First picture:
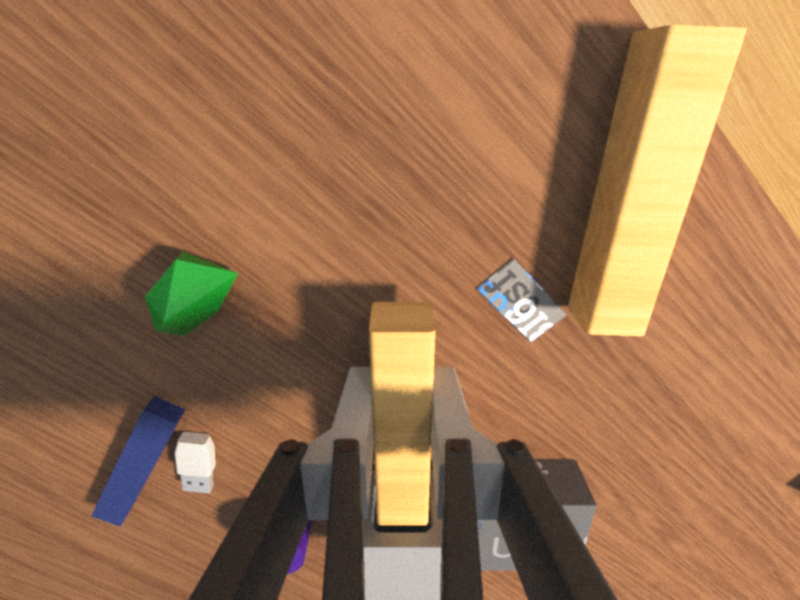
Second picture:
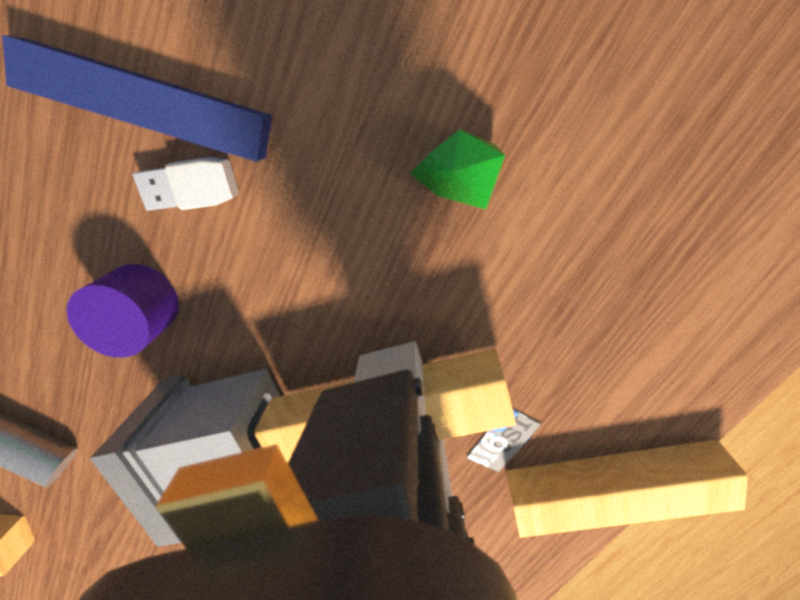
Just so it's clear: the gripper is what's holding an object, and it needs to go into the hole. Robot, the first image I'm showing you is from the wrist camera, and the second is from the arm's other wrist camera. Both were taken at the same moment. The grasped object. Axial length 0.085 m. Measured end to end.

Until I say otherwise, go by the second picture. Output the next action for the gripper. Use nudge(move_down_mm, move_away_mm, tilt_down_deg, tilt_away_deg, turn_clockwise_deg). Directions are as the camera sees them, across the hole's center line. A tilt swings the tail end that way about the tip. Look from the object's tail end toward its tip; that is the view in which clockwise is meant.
nudge(-0.1, 0.2, 0, 0, 0)
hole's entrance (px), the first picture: (402, 505)
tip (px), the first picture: (402, 503)
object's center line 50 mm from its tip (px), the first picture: (402, 404)
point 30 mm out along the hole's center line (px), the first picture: (402, 450)
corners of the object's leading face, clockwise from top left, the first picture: (379, 482), (425, 482), (428, 525), (376, 525)
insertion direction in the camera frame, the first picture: [0.00, 0.89, 0.45]
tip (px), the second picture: (274, 433)
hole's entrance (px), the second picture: (269, 434)
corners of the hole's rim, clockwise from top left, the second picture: (267, 392), (289, 436), (272, 479), (246, 432)
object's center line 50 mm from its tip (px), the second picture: (405, 406)
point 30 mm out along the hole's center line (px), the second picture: (346, 418)
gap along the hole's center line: 1.8 mm
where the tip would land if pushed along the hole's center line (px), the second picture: (269, 434)
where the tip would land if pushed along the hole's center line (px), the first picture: (402, 506)
